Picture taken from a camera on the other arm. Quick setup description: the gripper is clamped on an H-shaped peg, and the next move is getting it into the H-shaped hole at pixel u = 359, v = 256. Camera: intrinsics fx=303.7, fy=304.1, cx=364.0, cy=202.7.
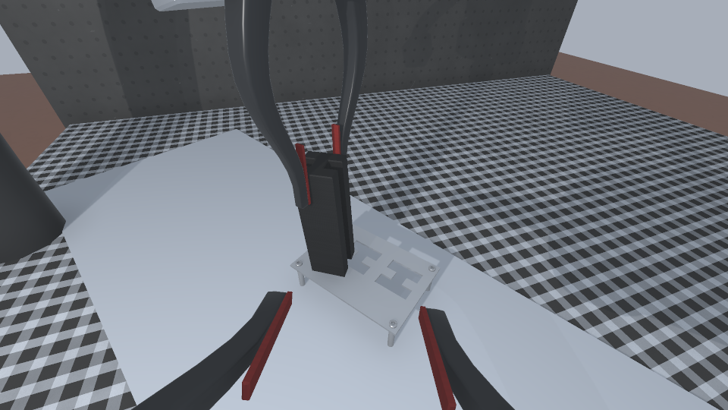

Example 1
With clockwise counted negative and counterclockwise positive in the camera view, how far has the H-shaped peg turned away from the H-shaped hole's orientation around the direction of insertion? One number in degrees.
+21°
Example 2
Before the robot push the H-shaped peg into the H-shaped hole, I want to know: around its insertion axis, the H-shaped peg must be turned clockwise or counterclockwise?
Clockwise
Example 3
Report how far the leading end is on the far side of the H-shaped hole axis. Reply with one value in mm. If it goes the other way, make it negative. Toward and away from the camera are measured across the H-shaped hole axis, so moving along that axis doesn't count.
-7.2
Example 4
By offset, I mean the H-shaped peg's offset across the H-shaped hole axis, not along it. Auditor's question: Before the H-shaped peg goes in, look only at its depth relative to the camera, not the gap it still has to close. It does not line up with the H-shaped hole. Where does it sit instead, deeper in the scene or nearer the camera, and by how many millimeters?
Nearer the camera, 7.2 mm
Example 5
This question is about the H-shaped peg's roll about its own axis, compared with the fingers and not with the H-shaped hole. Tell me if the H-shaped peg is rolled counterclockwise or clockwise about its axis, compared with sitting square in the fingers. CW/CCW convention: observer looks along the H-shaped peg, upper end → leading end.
Counterclockwise
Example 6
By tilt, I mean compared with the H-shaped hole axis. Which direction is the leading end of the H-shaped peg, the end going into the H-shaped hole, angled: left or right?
right
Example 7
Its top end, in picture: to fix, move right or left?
right
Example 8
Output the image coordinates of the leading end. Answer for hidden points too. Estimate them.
(334, 261)
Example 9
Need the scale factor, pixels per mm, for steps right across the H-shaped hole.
1.1
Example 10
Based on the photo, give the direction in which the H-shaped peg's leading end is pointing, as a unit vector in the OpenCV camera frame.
[0.03, 0.77, 0.63]
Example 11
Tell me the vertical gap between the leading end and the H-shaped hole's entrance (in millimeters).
3.4 mm
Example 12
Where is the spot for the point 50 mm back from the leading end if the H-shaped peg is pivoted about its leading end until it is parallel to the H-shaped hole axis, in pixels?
(330, 217)
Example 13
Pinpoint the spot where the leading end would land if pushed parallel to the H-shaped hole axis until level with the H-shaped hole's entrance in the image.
(334, 263)
